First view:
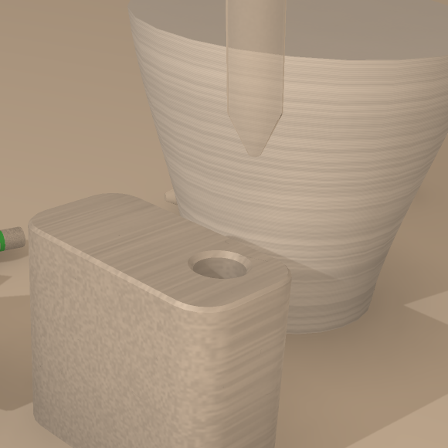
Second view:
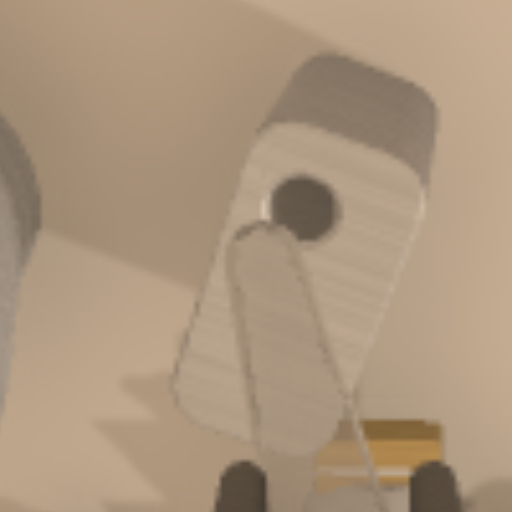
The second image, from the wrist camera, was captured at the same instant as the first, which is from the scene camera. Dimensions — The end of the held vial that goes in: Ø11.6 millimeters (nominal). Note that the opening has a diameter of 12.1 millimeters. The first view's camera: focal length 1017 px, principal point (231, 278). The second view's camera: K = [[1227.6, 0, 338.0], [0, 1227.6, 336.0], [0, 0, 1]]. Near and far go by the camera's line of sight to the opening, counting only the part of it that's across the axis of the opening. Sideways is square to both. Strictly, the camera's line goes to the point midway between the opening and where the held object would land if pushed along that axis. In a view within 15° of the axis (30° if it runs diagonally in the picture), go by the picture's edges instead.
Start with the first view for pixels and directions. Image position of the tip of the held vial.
(254, 153)

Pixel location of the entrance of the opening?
(220, 264)

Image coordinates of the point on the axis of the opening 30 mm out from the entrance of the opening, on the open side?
(228, 136)

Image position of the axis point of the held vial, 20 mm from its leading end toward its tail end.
(255, 69)

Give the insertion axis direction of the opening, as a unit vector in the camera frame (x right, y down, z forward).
[-0.06, 0.89, 0.45]

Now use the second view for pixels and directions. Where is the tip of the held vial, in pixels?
(257, 236)

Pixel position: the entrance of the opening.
(301, 211)

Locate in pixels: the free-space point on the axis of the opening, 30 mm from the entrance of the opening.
(274, 275)

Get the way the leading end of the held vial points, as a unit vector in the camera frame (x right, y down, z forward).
[-0.14, -0.39, 0.91]

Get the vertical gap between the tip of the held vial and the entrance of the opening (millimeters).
26.4

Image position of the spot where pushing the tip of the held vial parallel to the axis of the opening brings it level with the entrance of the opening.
(283, 184)

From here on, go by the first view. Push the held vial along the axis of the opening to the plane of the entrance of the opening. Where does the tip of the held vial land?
(246, 264)

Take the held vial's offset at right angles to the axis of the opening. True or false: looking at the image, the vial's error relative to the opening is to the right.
True

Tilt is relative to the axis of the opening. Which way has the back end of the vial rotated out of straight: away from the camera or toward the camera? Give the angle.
Toward the camera, 14°

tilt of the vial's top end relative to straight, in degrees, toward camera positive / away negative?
+14°

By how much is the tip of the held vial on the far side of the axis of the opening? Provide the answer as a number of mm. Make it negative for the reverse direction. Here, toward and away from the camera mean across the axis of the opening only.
1.0

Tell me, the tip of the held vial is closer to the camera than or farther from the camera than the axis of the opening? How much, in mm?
1.0 mm farther

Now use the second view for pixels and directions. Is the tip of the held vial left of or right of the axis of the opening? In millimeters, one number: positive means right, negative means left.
-4.9
